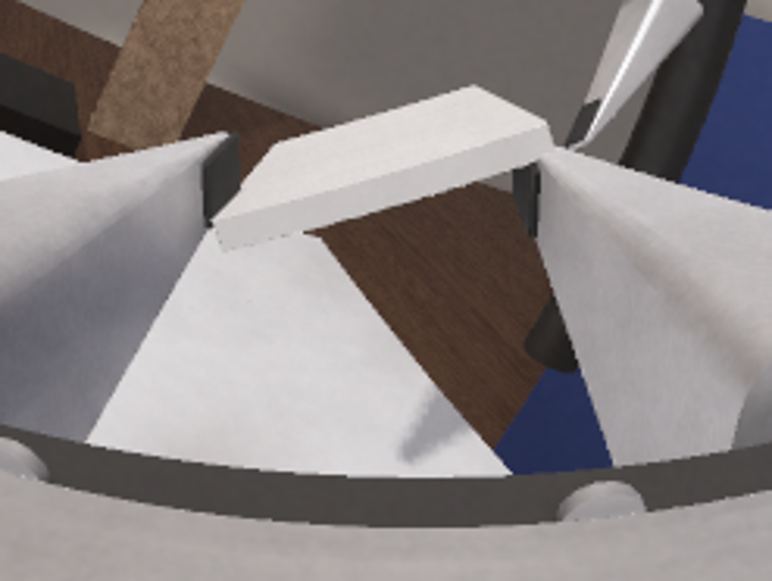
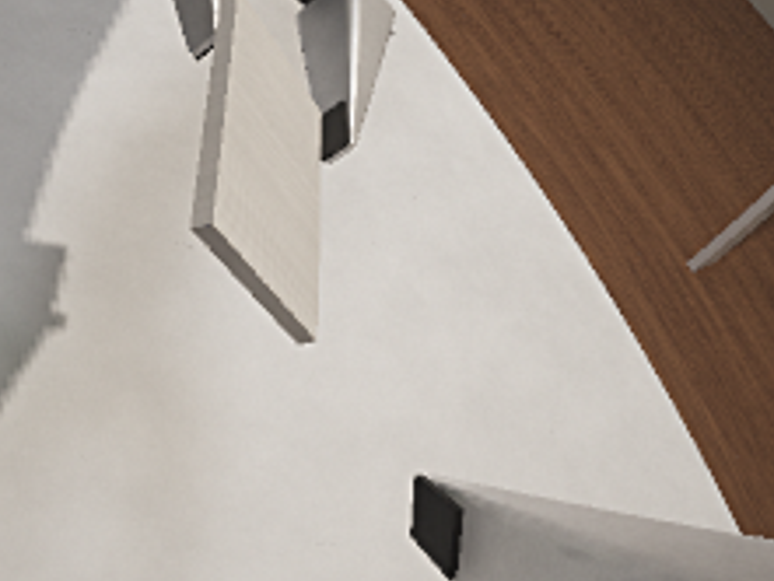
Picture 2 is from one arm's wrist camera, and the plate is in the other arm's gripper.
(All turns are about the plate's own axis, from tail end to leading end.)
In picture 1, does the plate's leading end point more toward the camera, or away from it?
Away
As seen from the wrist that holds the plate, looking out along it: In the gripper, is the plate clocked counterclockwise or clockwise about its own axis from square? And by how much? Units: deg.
Counterclockwise, 17 degrees
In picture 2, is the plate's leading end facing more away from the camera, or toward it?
Toward
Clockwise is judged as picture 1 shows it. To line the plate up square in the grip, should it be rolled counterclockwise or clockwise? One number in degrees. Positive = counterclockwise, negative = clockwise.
-17
